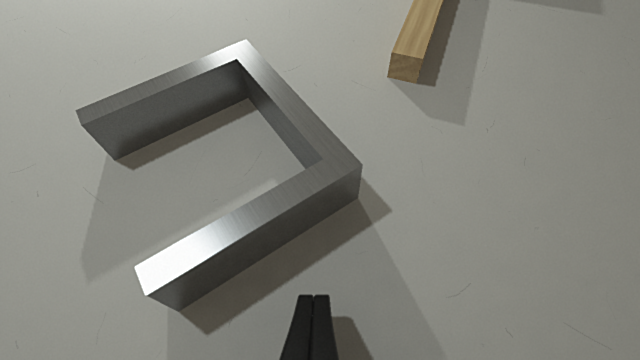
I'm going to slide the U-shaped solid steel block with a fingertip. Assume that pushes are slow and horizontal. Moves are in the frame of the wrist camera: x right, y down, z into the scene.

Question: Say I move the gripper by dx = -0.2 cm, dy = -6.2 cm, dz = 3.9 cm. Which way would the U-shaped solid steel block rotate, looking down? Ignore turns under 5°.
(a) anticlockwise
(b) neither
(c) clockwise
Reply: a
